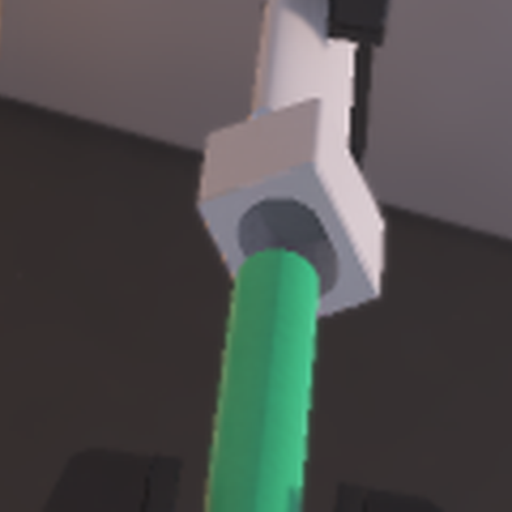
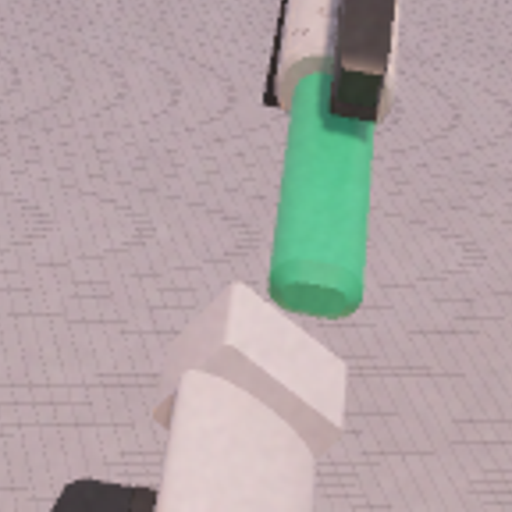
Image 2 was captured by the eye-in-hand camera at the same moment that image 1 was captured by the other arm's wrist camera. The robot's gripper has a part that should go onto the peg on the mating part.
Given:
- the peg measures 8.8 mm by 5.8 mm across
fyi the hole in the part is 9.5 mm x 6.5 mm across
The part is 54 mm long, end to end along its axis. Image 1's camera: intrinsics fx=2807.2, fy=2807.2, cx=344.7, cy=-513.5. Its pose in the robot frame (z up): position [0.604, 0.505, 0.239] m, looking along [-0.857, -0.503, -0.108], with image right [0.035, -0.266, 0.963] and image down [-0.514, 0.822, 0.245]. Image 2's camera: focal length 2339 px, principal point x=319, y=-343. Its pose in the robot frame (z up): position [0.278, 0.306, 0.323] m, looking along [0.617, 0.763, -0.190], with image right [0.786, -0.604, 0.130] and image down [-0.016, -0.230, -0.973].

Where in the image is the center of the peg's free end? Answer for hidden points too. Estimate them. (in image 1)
x=275, y=289
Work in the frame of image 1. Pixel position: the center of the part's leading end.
x=288, y=250
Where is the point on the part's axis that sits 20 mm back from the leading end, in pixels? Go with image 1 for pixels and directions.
x=303, y=104
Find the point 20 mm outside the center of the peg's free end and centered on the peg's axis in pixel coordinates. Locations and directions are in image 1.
x=292, y=132
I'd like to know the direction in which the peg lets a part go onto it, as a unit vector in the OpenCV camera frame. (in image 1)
[-0.04, 0.34, -0.94]
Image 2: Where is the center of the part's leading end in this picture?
x=256, y=357
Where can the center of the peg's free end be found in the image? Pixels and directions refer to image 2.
x=314, y=298
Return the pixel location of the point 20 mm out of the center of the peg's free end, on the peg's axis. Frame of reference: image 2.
x=300, y=441
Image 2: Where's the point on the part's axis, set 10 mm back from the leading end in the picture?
x=246, y=432
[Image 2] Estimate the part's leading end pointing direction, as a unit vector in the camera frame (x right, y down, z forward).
[0.06, -0.32, 0.94]
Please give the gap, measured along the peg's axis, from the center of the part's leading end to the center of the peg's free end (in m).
0.011
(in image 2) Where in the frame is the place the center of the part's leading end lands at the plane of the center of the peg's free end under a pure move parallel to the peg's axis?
x=266, y=281
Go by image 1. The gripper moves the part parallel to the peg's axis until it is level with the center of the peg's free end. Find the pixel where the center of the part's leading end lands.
x=278, y=345
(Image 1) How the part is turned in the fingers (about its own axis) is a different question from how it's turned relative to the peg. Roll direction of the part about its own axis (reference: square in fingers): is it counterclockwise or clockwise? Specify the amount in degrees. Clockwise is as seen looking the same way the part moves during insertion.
31.1° clockwise
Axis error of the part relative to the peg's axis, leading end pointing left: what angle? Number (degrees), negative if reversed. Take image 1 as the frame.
0.0
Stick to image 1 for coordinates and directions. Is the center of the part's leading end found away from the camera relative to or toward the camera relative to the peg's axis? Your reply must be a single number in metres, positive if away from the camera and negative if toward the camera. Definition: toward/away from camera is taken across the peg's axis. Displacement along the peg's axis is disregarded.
0.005
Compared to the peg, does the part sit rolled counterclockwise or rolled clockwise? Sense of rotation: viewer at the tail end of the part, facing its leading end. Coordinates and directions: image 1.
clockwise
